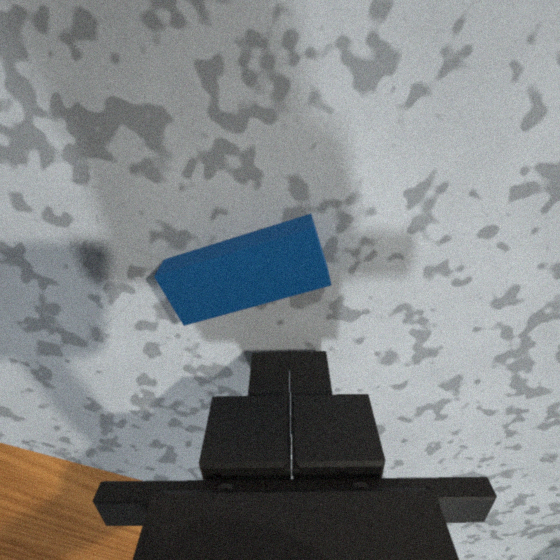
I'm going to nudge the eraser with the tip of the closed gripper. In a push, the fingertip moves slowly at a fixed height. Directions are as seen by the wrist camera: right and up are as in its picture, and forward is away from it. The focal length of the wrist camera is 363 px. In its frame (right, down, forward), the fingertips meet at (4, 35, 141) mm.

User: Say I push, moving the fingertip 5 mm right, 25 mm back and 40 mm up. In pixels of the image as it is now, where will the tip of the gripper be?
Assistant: (307, 264)

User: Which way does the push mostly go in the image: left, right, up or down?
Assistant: up

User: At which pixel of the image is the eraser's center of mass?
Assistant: (244, 271)

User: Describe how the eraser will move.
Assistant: It slides, and turns counterclockwise by about 35° (seen from above).

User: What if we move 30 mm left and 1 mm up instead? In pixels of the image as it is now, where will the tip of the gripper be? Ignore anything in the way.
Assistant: (212, 368)
